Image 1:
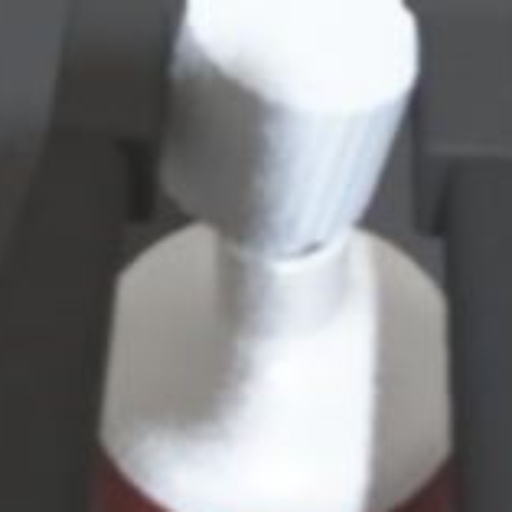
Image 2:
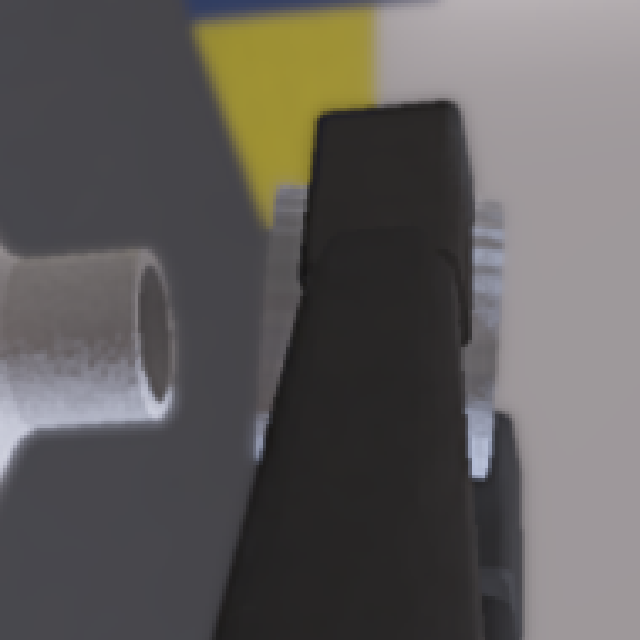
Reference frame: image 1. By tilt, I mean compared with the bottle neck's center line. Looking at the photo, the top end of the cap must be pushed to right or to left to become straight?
left

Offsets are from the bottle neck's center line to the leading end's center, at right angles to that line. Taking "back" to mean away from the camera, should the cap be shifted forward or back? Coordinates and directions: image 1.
back

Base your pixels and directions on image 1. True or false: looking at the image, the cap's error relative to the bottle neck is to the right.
False
